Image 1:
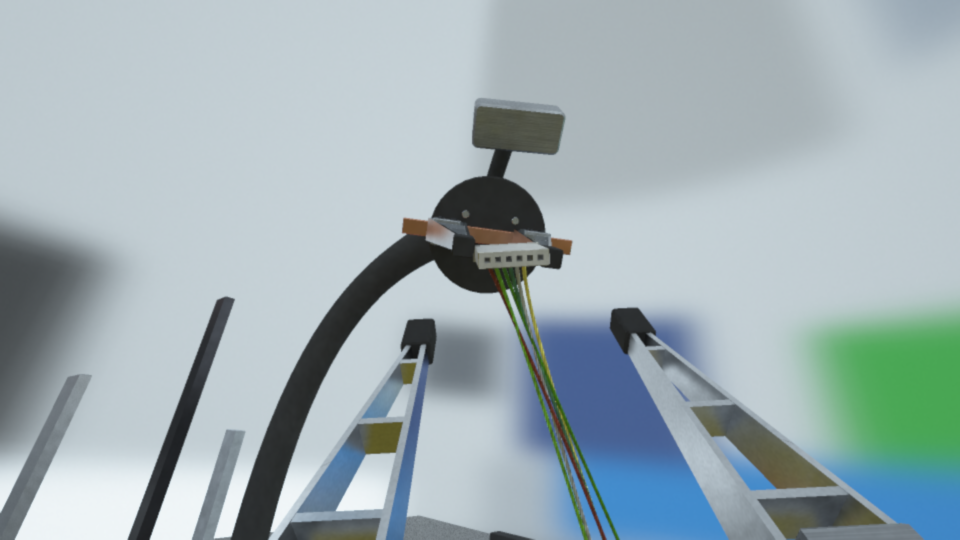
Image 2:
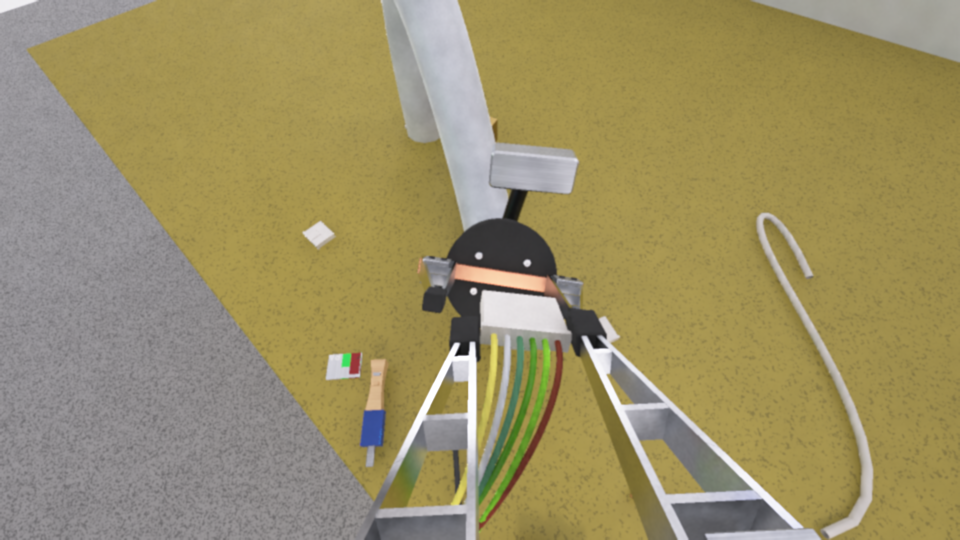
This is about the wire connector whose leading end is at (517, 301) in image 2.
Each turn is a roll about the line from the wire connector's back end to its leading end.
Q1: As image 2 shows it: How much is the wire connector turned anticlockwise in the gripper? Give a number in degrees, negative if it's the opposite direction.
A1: -11

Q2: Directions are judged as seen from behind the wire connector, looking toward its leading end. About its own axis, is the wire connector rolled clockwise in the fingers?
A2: Yes

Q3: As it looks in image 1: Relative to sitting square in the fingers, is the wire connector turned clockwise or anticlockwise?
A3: Anticlockwise
